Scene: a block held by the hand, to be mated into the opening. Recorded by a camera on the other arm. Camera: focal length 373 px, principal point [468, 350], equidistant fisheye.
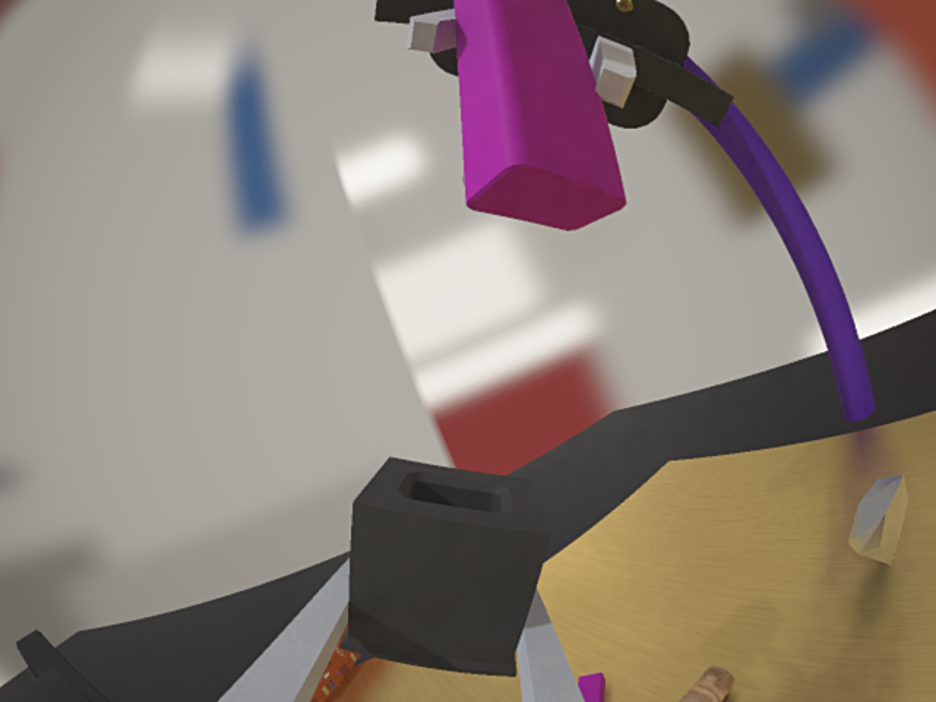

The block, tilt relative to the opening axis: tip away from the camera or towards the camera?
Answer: towards
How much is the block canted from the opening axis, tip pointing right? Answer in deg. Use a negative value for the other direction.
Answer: 12.0
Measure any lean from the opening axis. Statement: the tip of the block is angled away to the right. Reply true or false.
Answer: true
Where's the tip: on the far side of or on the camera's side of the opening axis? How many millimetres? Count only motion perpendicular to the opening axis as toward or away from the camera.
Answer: camera's side, 29.8 mm
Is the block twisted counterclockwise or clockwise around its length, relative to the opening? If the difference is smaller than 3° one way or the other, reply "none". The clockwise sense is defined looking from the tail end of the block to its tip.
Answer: counterclockwise
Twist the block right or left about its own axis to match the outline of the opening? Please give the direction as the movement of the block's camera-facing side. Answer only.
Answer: left
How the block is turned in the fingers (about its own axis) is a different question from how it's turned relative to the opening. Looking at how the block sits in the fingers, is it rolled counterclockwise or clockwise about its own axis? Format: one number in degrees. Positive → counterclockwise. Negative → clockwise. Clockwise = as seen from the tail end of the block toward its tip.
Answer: 27.7
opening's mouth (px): [456, 490]
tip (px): [549, 205]
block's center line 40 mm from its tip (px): [515, 17]
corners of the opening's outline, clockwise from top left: [415, 473], [501, 486], [504, 510], [405, 494]
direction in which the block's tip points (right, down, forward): [0.05, 1.00, -0.07]
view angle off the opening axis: 67.5°
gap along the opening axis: 49.5 mm
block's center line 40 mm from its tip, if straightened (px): [564, 9]
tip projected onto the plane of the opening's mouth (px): [487, 576]
